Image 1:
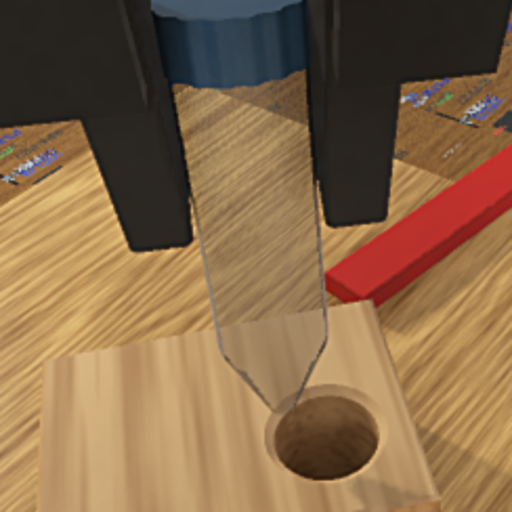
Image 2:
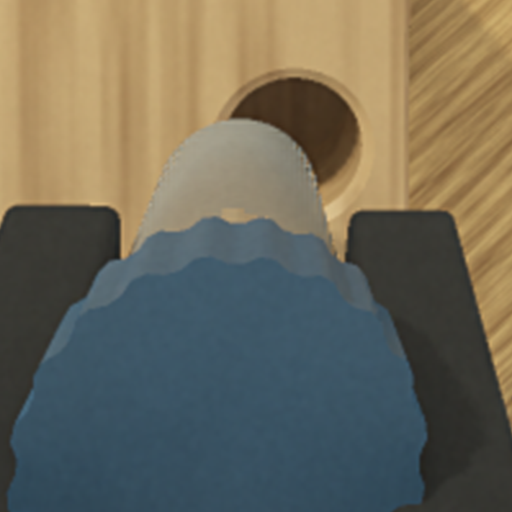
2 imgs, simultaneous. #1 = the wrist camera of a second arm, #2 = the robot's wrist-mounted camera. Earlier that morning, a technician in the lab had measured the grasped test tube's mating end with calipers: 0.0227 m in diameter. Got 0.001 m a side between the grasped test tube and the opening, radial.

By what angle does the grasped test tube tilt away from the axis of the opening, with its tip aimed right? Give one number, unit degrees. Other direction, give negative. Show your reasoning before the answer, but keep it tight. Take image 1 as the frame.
Tip at (282, 405)
50 mm back along its center line: (257, 216)
If it were straight, that would be at (253, 228)
The difference has a component of 5.1 px right
At about 5.53 px/mm, that's 5.1 / 5.53 = 0.9 mm
Its rear end leans asin(0.9 / 50) = 1° that way, so its tip points left
Answer: -1
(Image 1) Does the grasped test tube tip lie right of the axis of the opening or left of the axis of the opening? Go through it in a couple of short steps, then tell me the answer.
Tip at (282, 405), opening at (325, 431)
Gap along the axis ≈ 11.7 mm
Pushed straight in, it lands at (287, 437)
Its miss has a component of 38.7 px left
Scale that way ≈ 4.35 px/mm
Offset = 38.7 / 4.35 = 8.9 mm
Answer: Left
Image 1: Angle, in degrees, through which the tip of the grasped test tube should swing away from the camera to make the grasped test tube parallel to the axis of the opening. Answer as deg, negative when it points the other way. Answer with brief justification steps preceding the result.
If it were straight, the grasped test tube would be seen about 40° from end-on
It's seen about 44° from end-on
Its rear end leans 44 - 40 = 4° away from the camera, so its tip points towards the camera
Answer: +4
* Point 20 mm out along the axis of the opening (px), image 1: (319, 373)
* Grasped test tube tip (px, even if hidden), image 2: (239, 168)
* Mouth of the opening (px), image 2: (292, 149)
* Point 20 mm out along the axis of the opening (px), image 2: (295, 184)
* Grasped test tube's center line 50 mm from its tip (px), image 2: (233, 267)
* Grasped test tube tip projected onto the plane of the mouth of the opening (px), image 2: (241, 148)
